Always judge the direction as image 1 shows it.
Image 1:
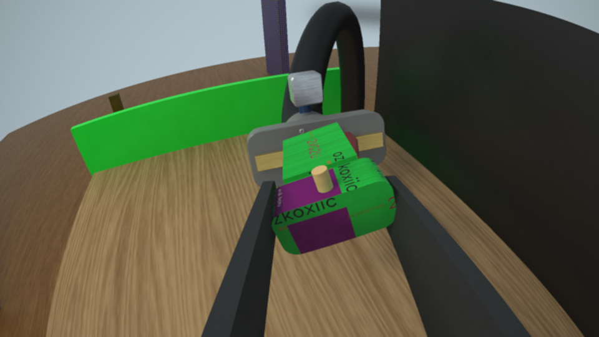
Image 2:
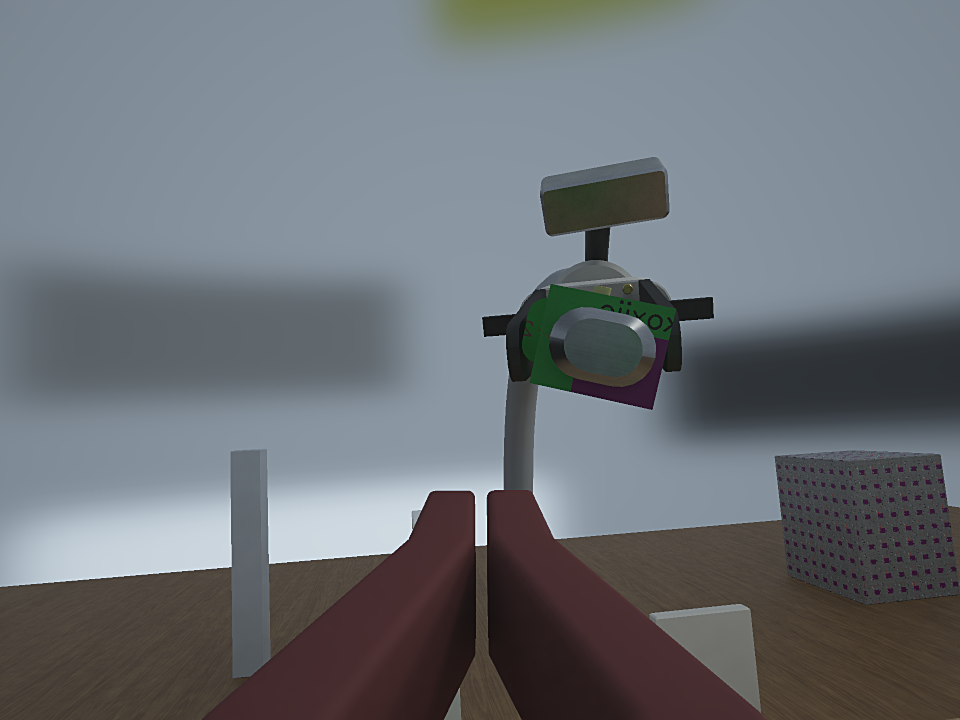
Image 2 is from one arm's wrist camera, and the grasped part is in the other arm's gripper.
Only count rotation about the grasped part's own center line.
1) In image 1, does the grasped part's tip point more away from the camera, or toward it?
away

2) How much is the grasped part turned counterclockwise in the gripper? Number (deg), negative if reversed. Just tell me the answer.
16.5

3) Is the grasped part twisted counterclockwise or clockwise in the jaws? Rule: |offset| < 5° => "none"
counterclockwise
